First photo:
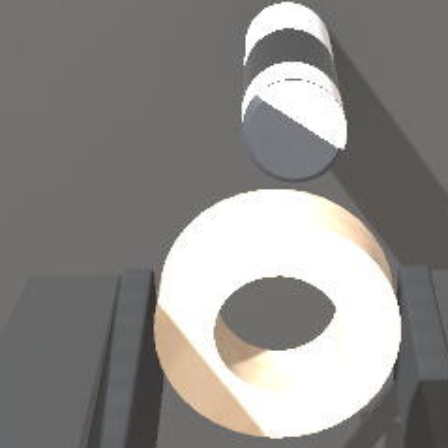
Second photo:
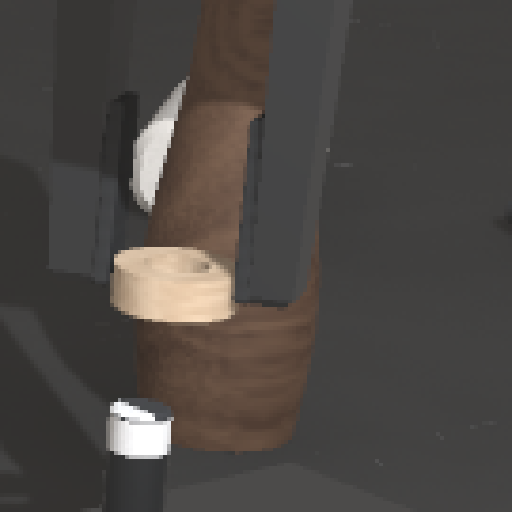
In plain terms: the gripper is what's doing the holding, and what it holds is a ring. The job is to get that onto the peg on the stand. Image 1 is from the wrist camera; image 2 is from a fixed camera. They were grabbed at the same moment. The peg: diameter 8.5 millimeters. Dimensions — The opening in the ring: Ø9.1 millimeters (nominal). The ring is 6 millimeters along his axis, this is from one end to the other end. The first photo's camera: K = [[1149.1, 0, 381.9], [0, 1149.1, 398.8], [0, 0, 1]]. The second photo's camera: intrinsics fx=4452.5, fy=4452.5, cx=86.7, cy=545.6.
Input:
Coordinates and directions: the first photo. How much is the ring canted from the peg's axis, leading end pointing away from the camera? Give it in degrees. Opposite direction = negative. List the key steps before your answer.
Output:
Leading end at (277, 297)
10 mm back along its center line: (279, 362)
If it were straight, that would be at (279, 362)
The difference has a component of 0.0 px closer to the camera
At about 12.91 px/mm, that's 0.0 / 12.91 = 0.0 mm
Its tail end leans asin(0.0 / 10) = 0° that way
=> 0
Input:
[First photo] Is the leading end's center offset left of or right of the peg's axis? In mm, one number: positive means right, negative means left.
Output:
-1.9
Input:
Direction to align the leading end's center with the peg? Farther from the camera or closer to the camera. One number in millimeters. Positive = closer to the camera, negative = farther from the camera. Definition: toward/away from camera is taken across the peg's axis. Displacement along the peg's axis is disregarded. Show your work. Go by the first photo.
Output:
The first photo: leading end at (277, 297), peg at (294, 134)
The second photo: leading end at (174, 306), peg at (141, 406)
Let g be the gap along the axis, d the offset away from the first photo's camera, and s the offset to the right in the first photo
s ≈ -1.9 mm
In the first photo it looks 11.8 mm out along the axis: 0.31 g + 0.95 d + 0.03 s = 11.8
In the second photo it looks 14.0 mm out along the axis: 0.95 g + 0.3 d + 0.05 s = 14.0
Solving: g = 12.1 mm, d = 8.5 mm
=> 8.5
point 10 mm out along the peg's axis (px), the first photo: (297, 178)
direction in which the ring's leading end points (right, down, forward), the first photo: [-0.09, -0.52, 0.85]
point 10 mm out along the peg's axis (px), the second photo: (146, 336)
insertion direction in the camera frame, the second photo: [-0.07, 0.94, 0.33]
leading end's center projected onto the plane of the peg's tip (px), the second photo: (167, 390)
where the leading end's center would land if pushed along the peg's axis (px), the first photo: (276, 233)
